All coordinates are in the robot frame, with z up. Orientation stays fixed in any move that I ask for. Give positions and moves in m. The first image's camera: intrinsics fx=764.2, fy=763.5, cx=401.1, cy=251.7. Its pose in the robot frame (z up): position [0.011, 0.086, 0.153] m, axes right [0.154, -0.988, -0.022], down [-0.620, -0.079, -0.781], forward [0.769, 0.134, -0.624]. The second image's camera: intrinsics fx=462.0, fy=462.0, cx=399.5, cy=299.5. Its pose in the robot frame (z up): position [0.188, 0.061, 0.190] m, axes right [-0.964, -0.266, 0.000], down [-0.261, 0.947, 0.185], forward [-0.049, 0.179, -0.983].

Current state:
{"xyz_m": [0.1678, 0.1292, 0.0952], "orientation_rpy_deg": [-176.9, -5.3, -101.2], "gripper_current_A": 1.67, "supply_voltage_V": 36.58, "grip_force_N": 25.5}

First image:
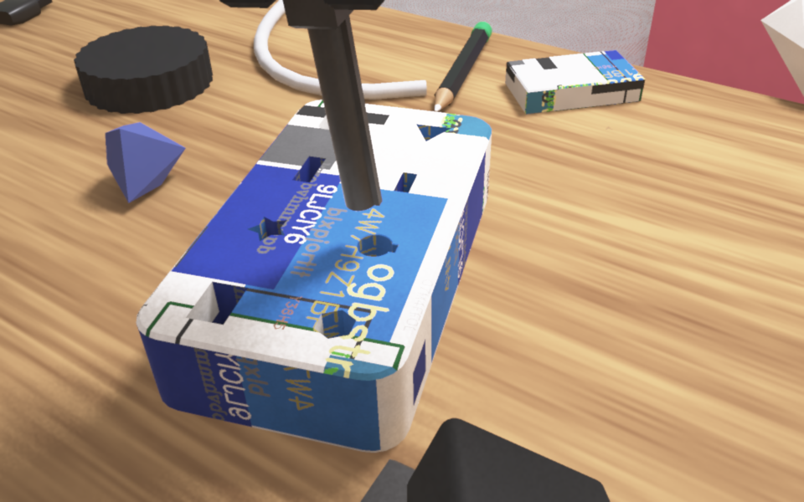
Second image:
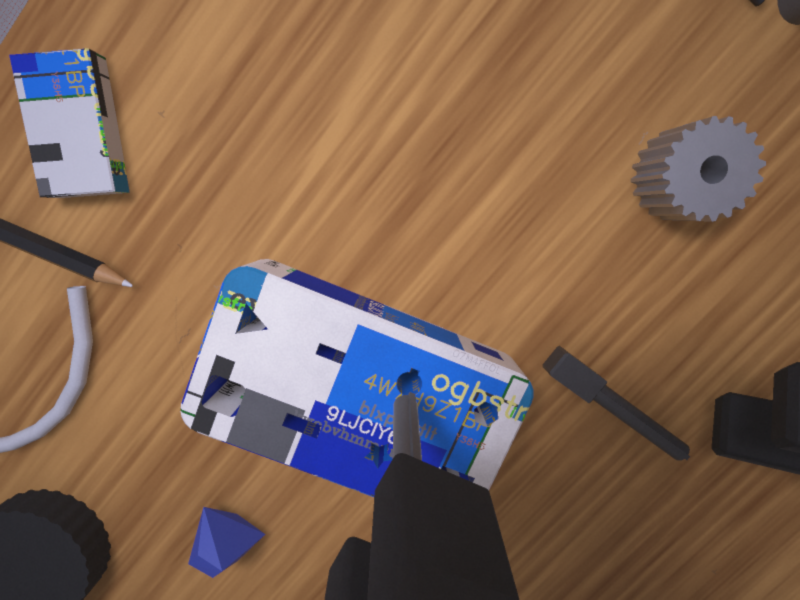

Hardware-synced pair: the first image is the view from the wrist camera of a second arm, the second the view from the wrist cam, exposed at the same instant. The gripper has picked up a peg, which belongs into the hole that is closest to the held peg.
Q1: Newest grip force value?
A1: 25.5 N
